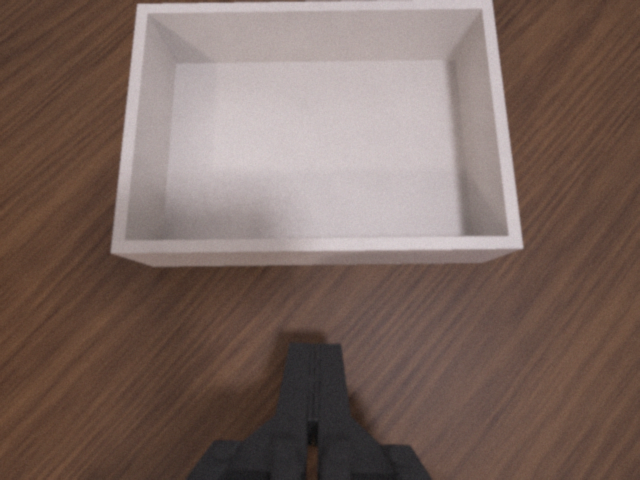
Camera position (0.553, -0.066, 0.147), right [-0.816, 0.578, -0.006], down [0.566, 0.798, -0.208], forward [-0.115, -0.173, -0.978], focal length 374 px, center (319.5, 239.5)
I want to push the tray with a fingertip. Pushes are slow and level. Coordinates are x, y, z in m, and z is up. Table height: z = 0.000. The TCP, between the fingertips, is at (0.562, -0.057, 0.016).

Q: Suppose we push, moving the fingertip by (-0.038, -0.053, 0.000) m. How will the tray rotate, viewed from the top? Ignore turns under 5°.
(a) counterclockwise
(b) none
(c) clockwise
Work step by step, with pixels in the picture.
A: The push goes from (315, 358) to (318, 175).
In the picture, it goes mostly up.
The center of mass is at (316, 144). Projected to the push's height, it's at (316, 137).
The push's line passes through the center of mass.
Pushing up, through the center of mass, slides it with almost no turn.
Answer: b
